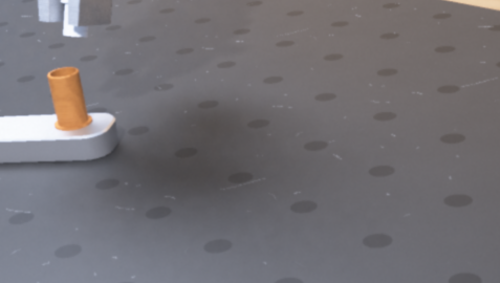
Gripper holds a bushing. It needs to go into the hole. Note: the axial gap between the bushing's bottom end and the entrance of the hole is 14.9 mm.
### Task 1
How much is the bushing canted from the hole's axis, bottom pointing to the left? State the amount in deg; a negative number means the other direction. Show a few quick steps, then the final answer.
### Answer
Bottom at x=75, y=35
10 mm back along its center line: x=76, y=15
If it were straight, that would be at x=71, y=16
The difference has a component of 5.3 px to the right
At about 2.01 px/mm, that's 5.3 / 2.01 = 2.6 mm
Its top leans asin(2.6 / 10) = 15° that way, so its bottom points to the left
So: 15

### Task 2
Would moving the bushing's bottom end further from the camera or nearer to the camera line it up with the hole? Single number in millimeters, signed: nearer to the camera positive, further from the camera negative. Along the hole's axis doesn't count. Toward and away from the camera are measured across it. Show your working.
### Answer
Bottom at x=75, y=35, hole at x=62, y=72
Gap along the axis ≈ 14.9 mm
Pushed straight in, it lands at x=81, y=64
Its miss has a component of 4.8 px further from the camera
Scale that way ≈ 0.6 px/mm
Offset = 4.8 / 0.6 = 8.0 mm
So: 8.0

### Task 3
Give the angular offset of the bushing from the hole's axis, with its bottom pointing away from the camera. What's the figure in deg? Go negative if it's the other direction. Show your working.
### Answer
If it were straight, the bushing would be seen about 74° from end-on
It's seen about 89° from end-on
Its top leans 89 - 74 = 15° further from the camera, so its bottom points nearer to the camera
So: -15

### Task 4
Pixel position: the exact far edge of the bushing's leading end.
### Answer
x=74, y=35

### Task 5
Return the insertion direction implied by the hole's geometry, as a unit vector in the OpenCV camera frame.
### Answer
[0.13, 0.87, 0.47]

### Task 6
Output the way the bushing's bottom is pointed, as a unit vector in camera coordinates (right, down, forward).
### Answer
[-0.09, 0.97, 0.21]

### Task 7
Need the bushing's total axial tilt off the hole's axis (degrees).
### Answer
21°
